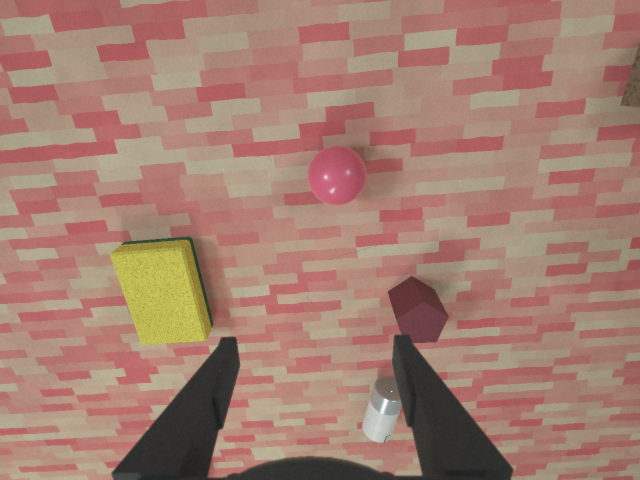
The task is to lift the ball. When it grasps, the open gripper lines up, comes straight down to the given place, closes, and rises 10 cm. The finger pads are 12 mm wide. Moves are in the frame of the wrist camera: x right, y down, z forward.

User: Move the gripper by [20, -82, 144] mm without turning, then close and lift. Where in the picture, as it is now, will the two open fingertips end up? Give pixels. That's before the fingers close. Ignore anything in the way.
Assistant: [304, 191] and [382, 190]

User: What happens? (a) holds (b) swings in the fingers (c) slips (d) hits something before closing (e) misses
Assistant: a

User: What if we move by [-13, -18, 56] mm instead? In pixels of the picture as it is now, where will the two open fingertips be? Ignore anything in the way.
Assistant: [238, 288] and [349, 287]

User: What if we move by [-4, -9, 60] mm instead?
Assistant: [254, 302] and [364, 301]

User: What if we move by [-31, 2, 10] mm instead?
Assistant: [170, 348] and [314, 346]

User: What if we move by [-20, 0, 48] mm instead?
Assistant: [219, 324] and [335, 322]
